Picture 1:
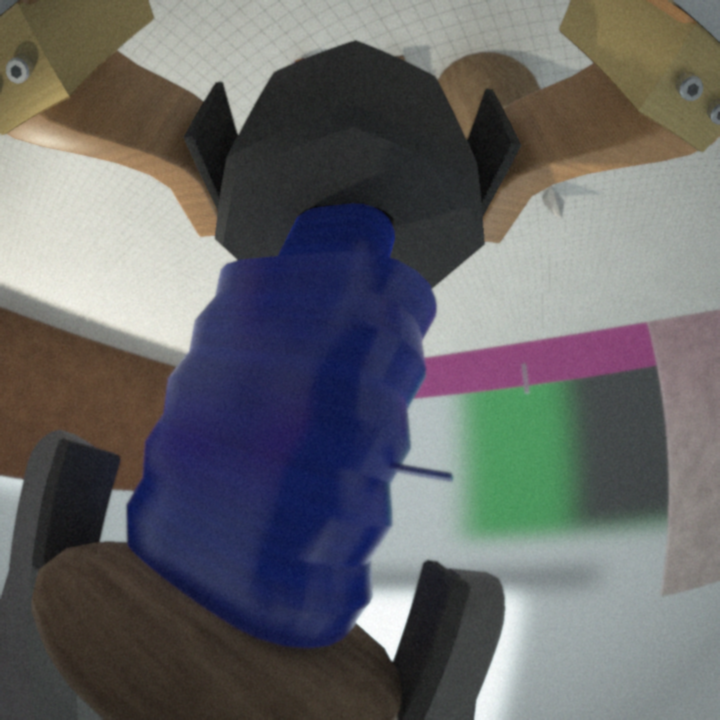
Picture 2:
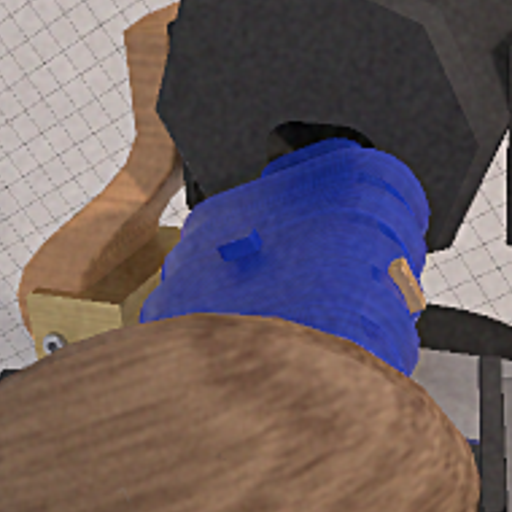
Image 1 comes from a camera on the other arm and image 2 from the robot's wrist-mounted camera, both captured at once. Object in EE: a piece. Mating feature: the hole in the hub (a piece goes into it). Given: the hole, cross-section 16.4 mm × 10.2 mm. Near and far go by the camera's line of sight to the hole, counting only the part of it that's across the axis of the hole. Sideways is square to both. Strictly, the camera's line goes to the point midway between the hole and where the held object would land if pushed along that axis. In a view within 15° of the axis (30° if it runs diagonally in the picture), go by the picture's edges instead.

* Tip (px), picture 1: (344, 228)
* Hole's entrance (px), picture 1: (345, 228)
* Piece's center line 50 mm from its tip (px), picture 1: (227, 582)
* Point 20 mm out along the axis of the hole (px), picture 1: (341, 341)
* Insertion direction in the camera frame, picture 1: [0.01, -0.93, 0.38]
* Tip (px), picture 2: (319, 176)
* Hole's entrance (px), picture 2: (322, 157)
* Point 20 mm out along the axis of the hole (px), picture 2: (257, 235)
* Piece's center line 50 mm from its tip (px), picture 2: (239, 458)
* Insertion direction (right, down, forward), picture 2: [0.23, -0.44, 0.87]
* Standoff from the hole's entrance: 2.0 mm
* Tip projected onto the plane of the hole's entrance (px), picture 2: (324, 170)
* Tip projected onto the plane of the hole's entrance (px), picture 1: (344, 220)

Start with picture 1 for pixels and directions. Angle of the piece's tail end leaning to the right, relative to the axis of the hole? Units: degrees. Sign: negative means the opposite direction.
-14

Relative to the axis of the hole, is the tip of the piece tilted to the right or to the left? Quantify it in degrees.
Right, 14°

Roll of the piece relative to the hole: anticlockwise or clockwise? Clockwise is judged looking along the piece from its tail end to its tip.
Anticlockwise

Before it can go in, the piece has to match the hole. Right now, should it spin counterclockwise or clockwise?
clockwise

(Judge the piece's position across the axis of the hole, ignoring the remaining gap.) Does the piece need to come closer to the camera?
No.

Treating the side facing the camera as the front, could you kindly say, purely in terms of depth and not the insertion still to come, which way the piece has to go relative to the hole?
Toward the back

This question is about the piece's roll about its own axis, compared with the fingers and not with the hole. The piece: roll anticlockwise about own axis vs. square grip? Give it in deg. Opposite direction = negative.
21

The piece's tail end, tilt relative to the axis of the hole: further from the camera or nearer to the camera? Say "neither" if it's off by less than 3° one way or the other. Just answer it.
neither
